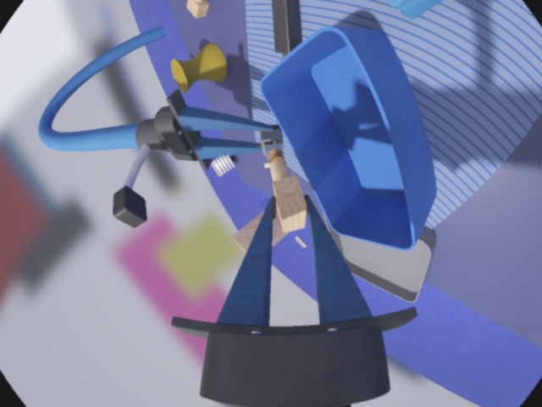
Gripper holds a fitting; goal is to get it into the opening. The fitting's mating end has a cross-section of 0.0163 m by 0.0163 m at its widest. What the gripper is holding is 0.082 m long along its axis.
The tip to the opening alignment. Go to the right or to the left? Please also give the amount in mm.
Left, 0.2 mm

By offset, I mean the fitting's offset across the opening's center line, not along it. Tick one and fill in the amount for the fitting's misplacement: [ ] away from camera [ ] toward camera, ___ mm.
Toward camera, 3.1 mm

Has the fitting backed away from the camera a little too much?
No
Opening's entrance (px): (272, 146)
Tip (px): (273, 149)
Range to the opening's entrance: 21.5 cm
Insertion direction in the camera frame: [-0.06, -0.86, 0.50]
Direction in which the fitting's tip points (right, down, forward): [-0.20, -0.84, 0.50]
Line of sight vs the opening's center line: 44°
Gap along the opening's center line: 7.3 mm
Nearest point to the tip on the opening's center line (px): (273, 151)
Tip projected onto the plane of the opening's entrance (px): (272, 144)
